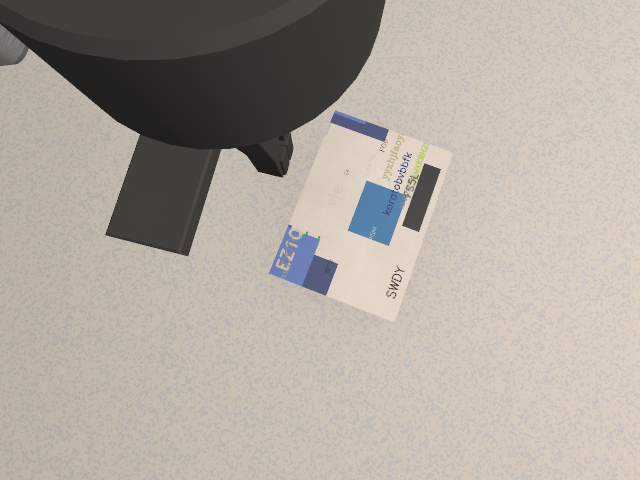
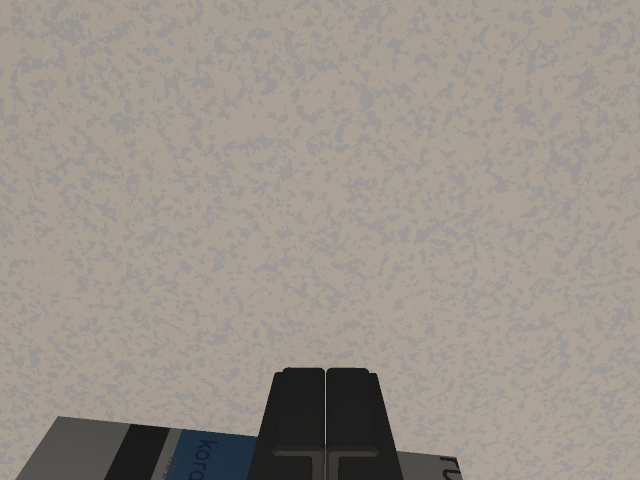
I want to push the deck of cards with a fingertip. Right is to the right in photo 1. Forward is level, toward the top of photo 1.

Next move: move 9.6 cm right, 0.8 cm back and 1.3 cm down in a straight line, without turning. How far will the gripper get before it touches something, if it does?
About 1.3 cm
